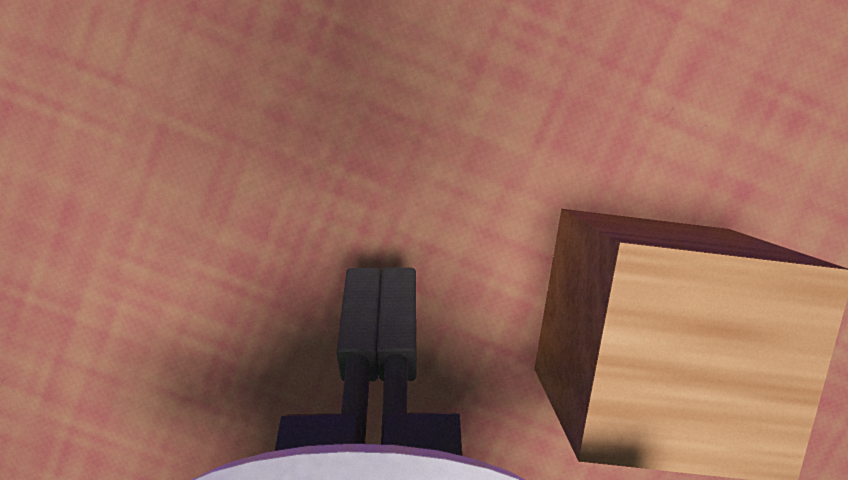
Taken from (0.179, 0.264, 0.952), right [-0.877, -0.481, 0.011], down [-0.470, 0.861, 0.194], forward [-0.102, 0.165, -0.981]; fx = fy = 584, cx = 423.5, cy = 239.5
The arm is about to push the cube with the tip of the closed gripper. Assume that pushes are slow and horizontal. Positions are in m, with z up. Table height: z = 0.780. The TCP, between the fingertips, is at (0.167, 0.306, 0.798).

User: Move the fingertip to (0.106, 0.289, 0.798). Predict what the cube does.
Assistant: It slides, and turns counterclockwise by about 25° (seen from above).
